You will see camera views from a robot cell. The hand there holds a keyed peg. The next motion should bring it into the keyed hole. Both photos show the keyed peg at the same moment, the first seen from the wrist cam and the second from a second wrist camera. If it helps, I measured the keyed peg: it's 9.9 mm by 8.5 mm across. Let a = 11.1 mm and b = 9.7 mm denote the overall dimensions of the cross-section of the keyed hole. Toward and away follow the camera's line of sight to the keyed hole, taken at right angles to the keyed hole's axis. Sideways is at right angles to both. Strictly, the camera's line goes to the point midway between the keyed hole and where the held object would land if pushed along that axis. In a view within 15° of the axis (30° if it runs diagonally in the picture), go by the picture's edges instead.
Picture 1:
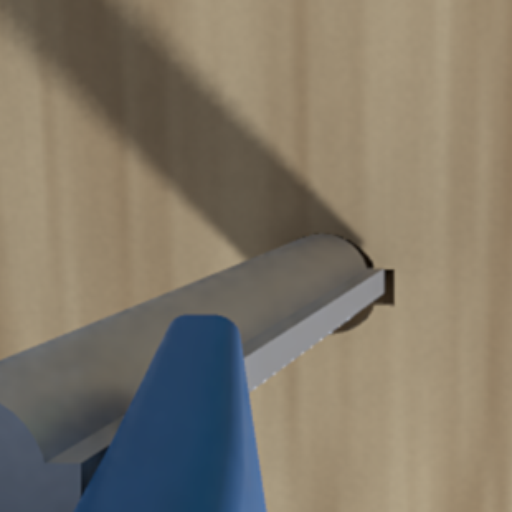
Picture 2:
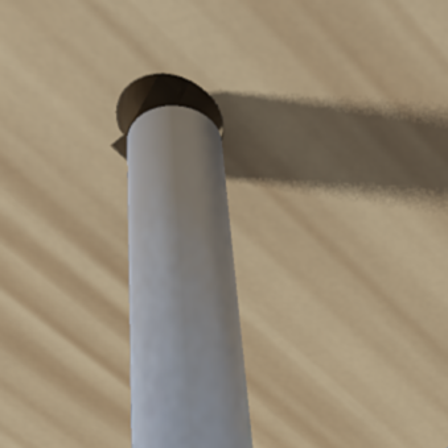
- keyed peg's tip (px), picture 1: (321, 281)
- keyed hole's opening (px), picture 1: (325, 284)
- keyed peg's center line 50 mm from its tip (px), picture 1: (126, 390)
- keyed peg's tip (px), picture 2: (175, 143)
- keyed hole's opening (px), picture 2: (170, 121)
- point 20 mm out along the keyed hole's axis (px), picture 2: (123, 217)
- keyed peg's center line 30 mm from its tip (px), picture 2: (188, 365)
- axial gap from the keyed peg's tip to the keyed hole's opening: 2.4 mm
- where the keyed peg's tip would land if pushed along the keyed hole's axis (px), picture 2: (180, 132)
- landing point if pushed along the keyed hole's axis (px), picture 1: (327, 270)
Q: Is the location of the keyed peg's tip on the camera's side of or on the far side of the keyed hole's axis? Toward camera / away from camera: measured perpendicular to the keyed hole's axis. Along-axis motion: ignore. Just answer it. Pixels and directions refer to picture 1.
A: camera's side
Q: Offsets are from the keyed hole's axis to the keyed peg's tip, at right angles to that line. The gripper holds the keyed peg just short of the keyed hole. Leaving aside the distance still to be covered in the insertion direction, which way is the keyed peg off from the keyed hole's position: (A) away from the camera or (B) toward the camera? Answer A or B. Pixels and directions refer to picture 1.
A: B
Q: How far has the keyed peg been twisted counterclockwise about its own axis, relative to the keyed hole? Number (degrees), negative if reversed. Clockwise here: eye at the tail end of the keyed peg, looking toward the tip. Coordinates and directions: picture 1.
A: 3
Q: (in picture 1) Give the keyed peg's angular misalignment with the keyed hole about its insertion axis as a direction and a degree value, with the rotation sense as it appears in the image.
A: anticlockwise 3 deg
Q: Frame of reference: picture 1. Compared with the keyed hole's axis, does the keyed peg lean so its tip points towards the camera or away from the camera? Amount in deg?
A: away, 14 degrees
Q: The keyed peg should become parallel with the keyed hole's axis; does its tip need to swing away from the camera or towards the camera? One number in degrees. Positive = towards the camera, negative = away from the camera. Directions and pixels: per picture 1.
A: 14
